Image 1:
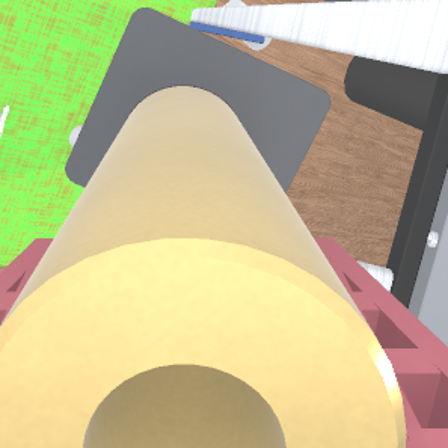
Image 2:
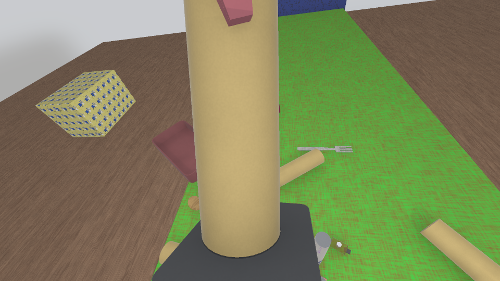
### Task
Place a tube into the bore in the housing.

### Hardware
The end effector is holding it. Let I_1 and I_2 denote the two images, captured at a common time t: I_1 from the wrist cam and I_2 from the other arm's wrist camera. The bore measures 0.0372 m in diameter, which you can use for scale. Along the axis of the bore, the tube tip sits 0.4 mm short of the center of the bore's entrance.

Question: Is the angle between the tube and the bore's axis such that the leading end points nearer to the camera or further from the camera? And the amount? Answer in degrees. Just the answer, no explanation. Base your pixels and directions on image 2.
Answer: 0 deg

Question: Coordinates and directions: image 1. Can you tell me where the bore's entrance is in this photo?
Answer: (182, 148)

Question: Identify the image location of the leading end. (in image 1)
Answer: (182, 148)

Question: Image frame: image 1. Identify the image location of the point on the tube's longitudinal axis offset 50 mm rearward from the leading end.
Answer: (182, 196)

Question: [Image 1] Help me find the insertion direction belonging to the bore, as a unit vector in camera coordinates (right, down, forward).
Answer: [0.01, -0.17, 0.99]

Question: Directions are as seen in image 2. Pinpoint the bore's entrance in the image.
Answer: (241, 228)

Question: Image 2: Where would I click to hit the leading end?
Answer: (241, 227)

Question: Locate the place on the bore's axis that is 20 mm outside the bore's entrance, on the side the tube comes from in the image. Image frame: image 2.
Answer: (239, 188)

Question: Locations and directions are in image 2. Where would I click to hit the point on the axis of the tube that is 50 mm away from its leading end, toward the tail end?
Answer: (236, 122)

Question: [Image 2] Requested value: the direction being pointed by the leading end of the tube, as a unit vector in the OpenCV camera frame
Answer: [0.03, 0.99, 0.14]

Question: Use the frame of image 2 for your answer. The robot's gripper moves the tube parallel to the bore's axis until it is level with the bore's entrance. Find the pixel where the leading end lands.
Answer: (241, 228)

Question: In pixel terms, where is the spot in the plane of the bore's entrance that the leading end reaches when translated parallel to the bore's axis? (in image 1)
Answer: (182, 148)

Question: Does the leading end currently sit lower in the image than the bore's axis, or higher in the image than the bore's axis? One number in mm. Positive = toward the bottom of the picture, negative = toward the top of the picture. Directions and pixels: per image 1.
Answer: 0.0
